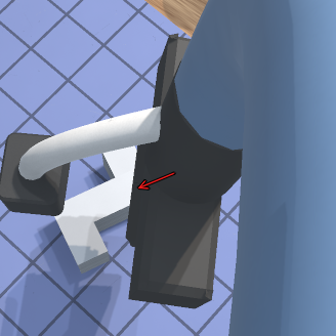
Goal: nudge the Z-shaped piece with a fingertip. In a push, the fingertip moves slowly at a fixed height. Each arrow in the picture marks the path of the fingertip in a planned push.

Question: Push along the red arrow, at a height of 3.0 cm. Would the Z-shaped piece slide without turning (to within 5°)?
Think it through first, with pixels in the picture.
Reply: The push goes from (174, 173) to (139, 187).
In the picture, it goes mostly left.
The center of mass is at (105, 206). Projected to the push's height, it's at (104, 201).
The push's line passes through the center of mass.
Pushing left, through the center of mass, slides it with almost no turn.
Answer: Yes
